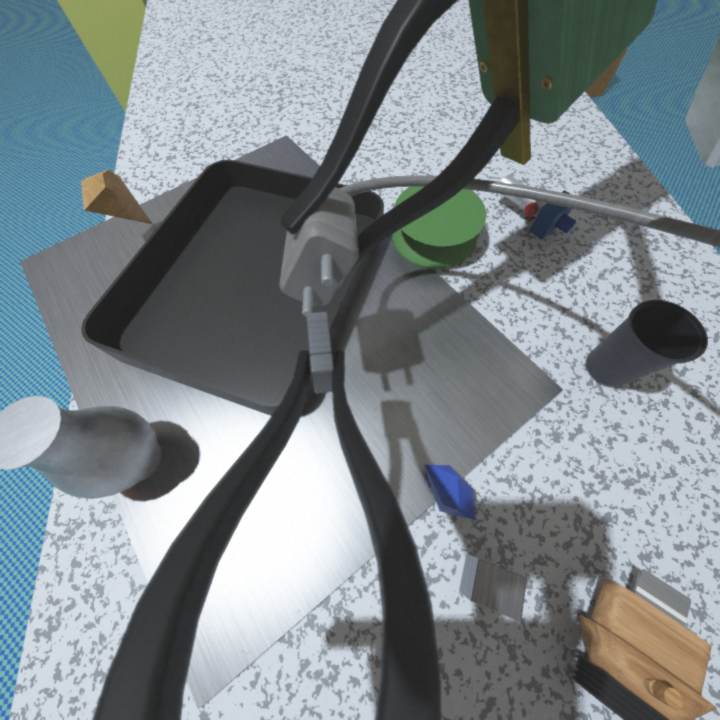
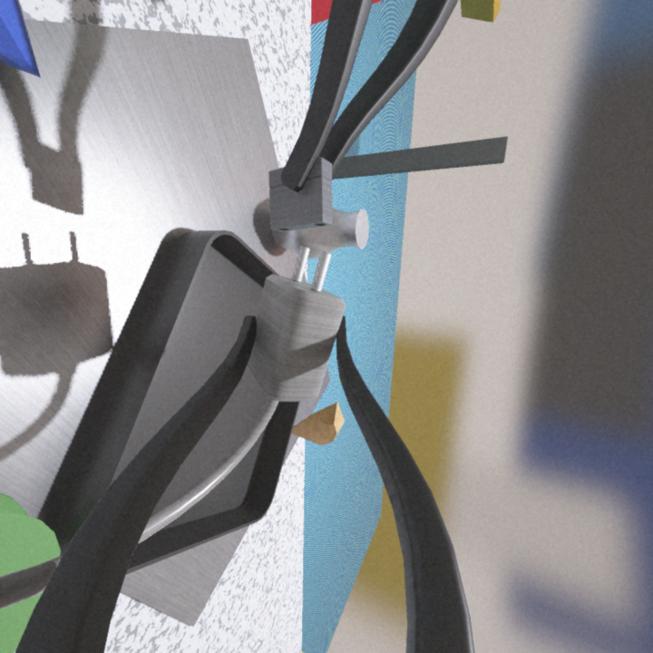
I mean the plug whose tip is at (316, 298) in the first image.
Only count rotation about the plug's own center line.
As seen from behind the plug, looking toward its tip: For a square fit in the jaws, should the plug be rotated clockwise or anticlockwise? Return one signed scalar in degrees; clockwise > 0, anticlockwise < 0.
-31
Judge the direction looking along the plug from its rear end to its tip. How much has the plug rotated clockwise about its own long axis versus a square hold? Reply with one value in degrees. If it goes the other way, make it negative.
31
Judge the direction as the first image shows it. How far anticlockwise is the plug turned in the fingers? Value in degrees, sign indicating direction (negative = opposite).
31
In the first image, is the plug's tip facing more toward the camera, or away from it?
toward
